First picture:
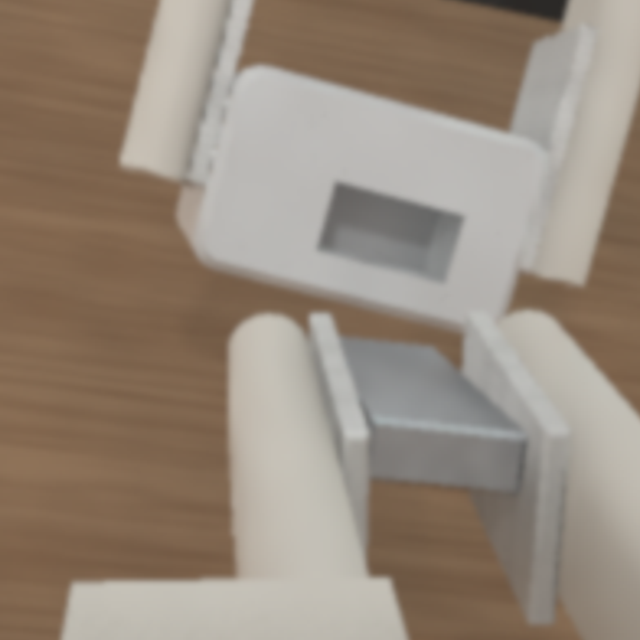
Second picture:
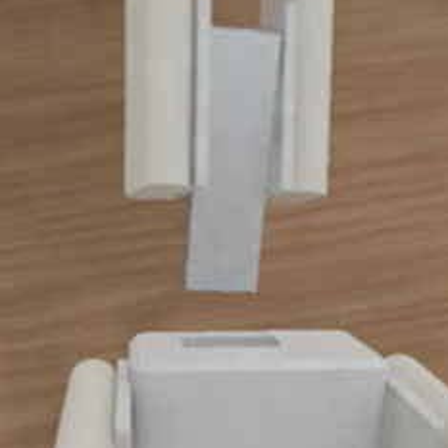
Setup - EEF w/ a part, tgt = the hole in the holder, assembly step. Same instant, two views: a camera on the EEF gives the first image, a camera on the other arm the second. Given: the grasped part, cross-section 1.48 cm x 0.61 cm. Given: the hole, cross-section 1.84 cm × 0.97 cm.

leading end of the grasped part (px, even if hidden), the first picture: (372, 362)
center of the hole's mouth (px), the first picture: (390, 233)
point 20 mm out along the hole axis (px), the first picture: (426, 249)
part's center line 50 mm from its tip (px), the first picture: (445, 457)
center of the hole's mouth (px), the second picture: (230, 341)
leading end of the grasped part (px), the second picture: (217, 291)
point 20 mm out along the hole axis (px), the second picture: (232, 235)
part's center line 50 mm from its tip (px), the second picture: (238, 32)
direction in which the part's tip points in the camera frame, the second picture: [-0.06, 0.96, 0.26]
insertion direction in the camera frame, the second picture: [0.01, 0.97, 0.26]
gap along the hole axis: 7 mm
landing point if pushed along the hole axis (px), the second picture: (216, 325)
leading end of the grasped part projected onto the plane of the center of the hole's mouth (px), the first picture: (361, 352)
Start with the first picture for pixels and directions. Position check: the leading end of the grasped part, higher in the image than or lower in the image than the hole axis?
lower
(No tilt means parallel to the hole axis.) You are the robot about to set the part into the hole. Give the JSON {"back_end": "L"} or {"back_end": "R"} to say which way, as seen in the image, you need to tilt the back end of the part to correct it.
{"back_end": "R"}
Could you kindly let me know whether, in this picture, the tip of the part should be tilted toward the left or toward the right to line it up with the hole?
The tip should be tilted toward the left.
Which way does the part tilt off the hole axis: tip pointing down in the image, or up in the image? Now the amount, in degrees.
down, 1°
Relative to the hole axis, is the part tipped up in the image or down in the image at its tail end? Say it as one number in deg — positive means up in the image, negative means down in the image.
1
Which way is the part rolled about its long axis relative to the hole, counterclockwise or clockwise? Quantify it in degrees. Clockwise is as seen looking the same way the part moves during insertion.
counterclockwise, 8°
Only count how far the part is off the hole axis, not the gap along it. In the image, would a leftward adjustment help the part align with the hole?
No
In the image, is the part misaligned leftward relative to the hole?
Yes
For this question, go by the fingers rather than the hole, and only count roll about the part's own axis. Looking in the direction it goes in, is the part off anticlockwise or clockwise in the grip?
clockwise
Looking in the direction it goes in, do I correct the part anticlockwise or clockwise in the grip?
anticlockwise
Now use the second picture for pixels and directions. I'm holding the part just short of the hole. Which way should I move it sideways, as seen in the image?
Right.
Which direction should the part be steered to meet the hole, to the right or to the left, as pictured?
It should be steered to the right.
